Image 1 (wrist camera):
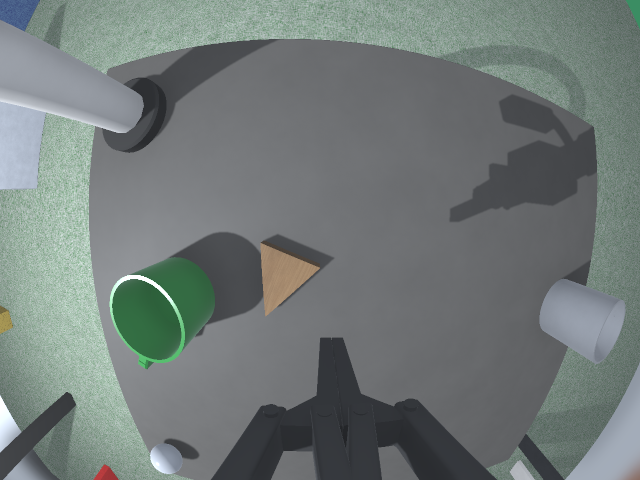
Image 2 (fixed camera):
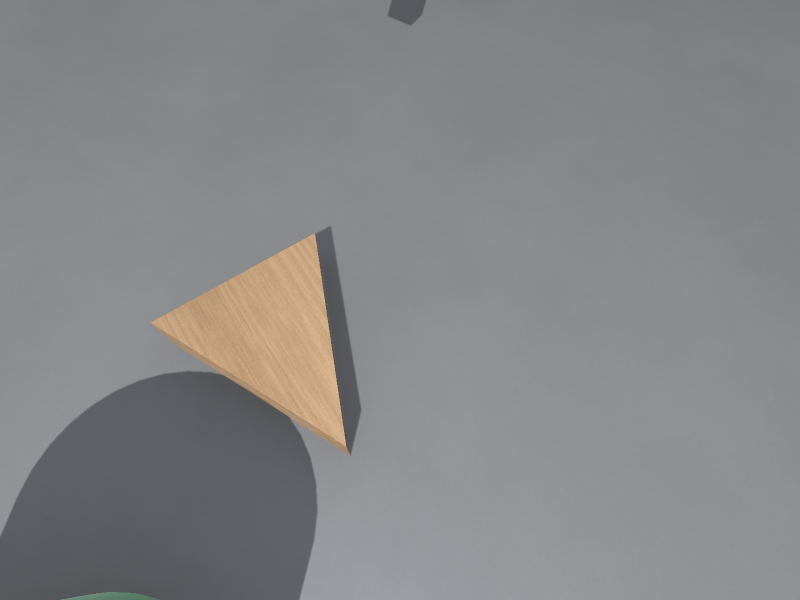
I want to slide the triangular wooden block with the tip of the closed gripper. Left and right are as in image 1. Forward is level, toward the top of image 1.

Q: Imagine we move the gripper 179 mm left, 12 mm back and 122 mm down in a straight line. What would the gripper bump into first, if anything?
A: The mug
